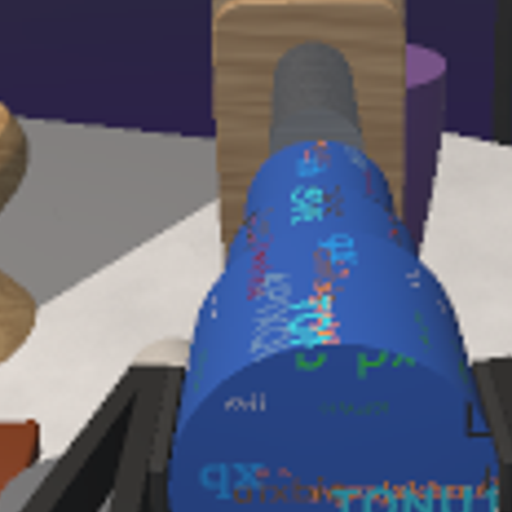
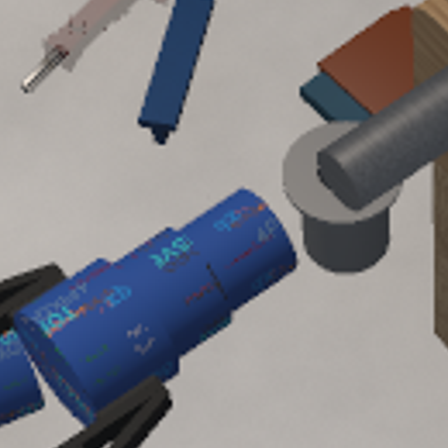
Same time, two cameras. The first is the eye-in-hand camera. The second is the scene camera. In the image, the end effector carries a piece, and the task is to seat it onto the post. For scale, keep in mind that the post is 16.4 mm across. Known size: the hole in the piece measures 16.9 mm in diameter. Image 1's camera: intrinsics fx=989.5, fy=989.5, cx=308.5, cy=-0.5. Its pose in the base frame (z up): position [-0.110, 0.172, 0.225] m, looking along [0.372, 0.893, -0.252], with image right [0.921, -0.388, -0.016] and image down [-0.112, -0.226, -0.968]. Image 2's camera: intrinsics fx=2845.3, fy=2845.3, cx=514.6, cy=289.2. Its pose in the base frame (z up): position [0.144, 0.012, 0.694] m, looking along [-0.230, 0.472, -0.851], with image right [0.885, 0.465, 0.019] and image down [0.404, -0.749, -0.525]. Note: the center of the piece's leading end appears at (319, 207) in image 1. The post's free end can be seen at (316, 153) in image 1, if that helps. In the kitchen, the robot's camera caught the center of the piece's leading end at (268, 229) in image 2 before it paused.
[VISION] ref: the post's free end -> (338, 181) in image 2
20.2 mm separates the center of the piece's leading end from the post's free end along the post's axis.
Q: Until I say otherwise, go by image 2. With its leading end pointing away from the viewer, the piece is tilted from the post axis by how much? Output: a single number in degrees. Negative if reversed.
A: 0
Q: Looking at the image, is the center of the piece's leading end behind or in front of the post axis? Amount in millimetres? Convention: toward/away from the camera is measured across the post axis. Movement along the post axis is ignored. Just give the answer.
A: 0.0 mm
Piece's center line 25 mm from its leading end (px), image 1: (324, 297)
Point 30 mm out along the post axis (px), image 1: (321, 239)
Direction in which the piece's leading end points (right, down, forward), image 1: [-0.01, -0.25, 0.97]
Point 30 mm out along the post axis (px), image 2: (233, 252)
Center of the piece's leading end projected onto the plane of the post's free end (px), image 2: (338, 181)
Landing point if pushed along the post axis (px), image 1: (316, 153)
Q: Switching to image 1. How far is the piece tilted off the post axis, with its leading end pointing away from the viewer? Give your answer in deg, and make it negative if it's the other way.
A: 0
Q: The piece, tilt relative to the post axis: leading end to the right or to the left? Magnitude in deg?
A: 0°
